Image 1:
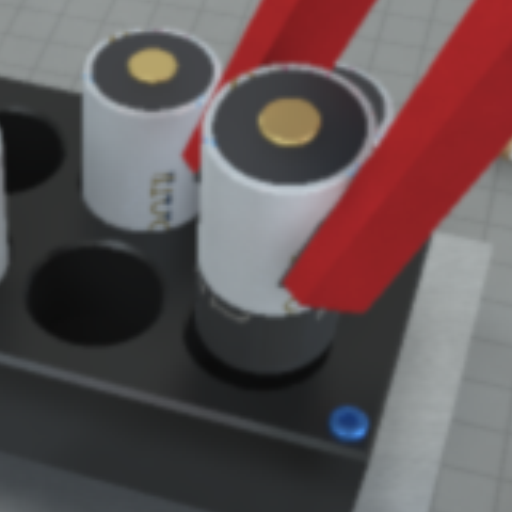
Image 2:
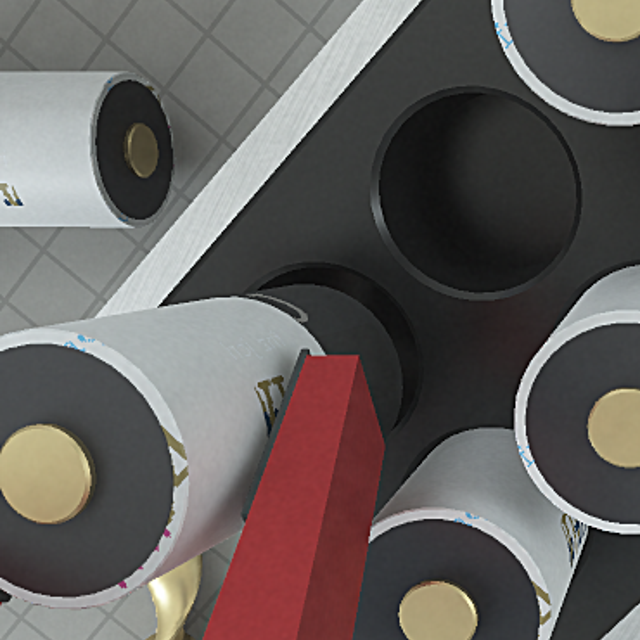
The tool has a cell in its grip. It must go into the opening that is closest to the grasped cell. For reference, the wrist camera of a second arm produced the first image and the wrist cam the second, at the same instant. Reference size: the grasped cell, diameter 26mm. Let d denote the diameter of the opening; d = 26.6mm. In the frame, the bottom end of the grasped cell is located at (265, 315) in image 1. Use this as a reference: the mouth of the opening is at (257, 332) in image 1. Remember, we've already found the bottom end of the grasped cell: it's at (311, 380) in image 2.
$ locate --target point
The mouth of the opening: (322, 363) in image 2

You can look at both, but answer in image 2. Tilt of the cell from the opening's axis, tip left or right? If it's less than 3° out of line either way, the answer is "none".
right
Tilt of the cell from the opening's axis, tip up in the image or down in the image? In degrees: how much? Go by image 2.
down, 5.7°
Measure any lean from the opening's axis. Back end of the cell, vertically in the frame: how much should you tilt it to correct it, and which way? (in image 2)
5.7°, down
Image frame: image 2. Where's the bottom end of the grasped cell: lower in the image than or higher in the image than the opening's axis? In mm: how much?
lower, 1.3 mm
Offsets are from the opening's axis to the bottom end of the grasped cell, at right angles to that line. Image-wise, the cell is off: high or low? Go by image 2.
Low
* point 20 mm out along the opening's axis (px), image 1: (270, 258)
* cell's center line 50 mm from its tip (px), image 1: (289, 125)
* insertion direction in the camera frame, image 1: [0.05, 0.56, 0.83]
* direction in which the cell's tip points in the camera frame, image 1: [0.11, 0.46, 0.88]
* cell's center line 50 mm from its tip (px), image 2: (51, 472)
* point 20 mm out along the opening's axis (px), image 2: (259, 405)
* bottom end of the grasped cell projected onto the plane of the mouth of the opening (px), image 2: (322, 372)
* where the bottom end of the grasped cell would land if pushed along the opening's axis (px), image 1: (262, 330)
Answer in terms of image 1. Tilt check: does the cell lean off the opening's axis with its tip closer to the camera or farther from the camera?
farther
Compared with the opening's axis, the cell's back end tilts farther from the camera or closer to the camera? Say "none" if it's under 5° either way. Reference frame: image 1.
closer
